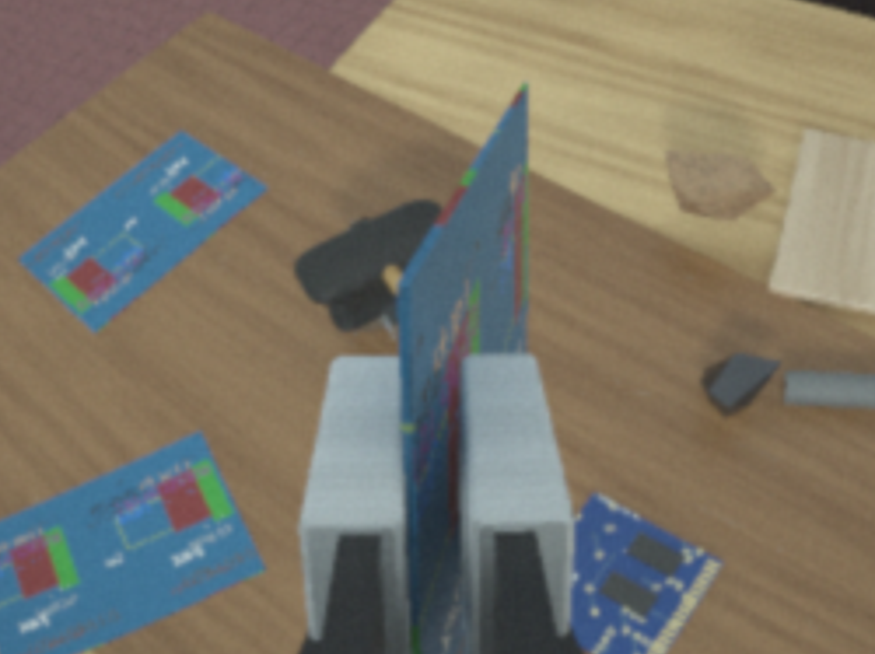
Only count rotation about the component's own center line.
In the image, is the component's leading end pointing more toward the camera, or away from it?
away
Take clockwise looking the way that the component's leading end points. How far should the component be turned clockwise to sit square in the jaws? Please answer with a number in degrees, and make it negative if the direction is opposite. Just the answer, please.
0
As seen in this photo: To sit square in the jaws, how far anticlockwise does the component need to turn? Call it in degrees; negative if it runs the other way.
0
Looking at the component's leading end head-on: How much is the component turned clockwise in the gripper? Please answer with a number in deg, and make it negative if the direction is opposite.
0
